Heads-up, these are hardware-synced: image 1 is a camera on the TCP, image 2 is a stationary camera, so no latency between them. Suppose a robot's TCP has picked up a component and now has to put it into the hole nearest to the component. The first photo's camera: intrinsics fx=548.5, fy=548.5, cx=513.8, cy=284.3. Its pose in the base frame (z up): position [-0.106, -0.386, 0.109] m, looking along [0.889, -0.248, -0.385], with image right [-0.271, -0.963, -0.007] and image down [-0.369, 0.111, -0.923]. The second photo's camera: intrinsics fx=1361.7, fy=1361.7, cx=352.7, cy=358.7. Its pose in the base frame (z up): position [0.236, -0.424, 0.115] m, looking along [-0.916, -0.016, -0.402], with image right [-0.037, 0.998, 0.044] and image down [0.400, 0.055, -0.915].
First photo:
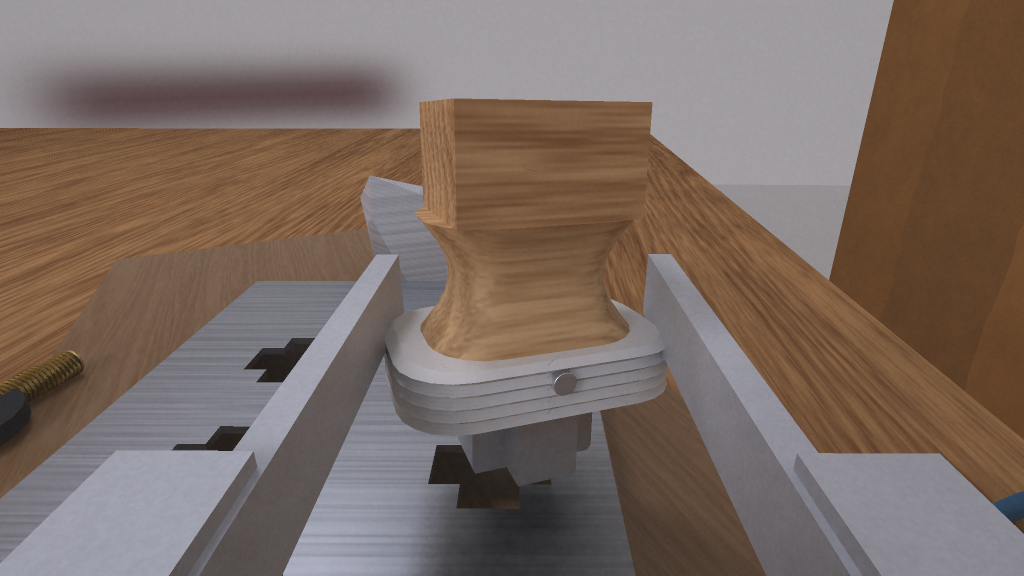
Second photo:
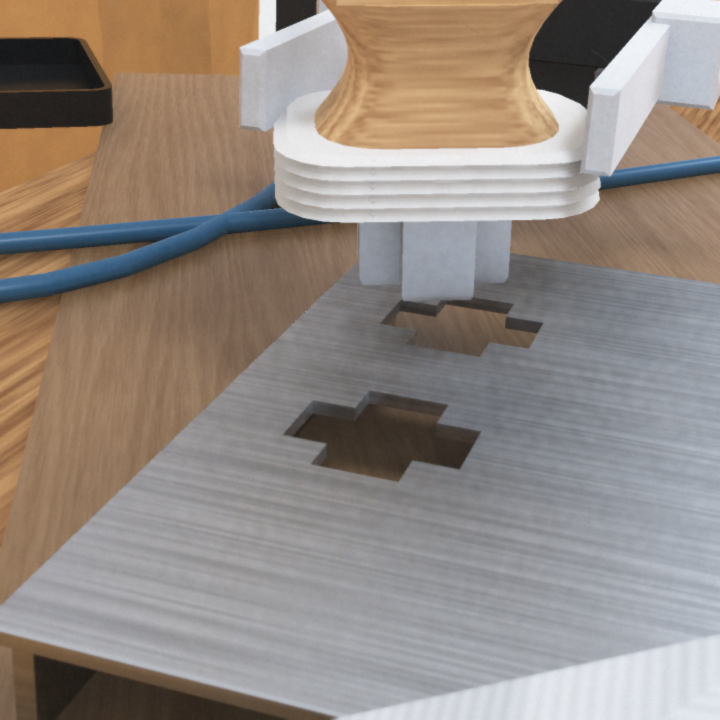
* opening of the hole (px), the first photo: (491, 463)
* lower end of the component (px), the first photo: (523, 446)
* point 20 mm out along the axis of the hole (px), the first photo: (489, 393)
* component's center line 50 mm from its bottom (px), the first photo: (526, 231)
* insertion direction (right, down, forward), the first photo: [0.01, 0.92, 0.39]
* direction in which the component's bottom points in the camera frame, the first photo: [-0.01, 0.96, 0.29]
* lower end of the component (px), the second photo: (430, 269)
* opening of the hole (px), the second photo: (462, 323)
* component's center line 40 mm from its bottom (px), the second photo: (437, 63)
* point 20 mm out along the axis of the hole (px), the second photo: (470, 222)
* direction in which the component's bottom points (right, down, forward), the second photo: [0.00, 0.88, 0.48]
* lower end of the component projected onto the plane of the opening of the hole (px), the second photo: (428, 310)
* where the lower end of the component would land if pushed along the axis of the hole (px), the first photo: (523, 474)
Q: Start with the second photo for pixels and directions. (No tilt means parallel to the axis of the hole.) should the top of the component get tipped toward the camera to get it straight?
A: no
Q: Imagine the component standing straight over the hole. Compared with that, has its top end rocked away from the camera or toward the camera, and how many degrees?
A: Toward the camera, 5.3 degrees.
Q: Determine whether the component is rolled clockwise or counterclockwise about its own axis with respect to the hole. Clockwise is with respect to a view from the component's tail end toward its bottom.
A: counterclockwise
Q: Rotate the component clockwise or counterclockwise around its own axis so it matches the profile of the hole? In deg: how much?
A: clockwise, 20.9°
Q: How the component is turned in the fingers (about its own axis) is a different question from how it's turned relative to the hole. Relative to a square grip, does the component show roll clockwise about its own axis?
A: no
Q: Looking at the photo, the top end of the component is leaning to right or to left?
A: left
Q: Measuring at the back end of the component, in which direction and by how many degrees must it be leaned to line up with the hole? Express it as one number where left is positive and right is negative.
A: -2.0°
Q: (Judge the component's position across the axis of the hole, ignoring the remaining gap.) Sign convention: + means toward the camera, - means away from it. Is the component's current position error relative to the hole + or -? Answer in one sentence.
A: The error is -.
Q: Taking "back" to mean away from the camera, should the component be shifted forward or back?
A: forward
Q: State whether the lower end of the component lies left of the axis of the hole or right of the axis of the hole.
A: left
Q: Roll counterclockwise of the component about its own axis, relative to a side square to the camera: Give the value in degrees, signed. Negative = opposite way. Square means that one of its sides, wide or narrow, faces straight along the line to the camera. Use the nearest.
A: 5.7
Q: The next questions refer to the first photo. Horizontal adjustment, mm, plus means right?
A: -7.6 mm
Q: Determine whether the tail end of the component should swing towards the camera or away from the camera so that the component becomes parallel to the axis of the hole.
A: towards
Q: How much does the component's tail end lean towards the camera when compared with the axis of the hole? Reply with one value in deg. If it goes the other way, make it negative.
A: -5.6
